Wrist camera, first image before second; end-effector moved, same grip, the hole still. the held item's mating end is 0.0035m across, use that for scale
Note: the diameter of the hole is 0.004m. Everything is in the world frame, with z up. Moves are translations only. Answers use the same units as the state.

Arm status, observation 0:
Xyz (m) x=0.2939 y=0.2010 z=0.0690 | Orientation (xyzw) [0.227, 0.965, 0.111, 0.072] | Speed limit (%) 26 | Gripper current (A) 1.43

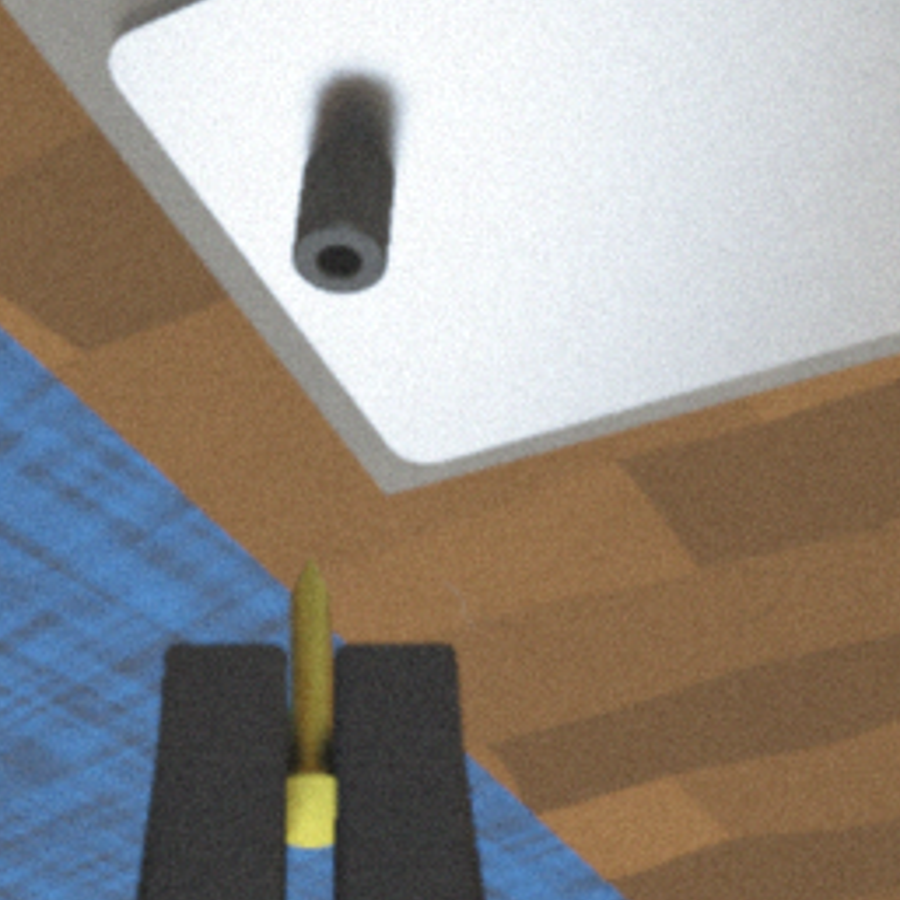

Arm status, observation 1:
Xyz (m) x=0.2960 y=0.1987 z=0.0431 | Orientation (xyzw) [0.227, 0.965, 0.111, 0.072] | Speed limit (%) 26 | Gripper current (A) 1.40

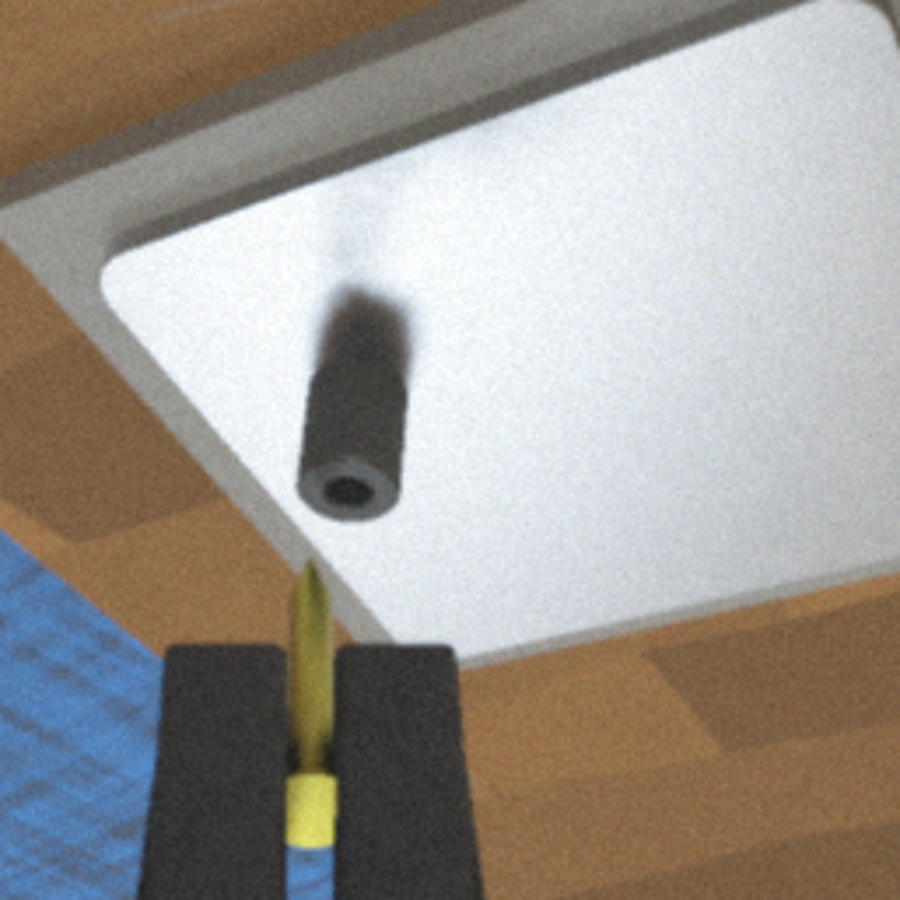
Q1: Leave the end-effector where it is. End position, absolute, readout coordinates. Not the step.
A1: x=0.2960 y=0.1987 z=0.0431

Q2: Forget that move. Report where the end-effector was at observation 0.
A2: x=0.2939 y=0.2010 z=0.0690
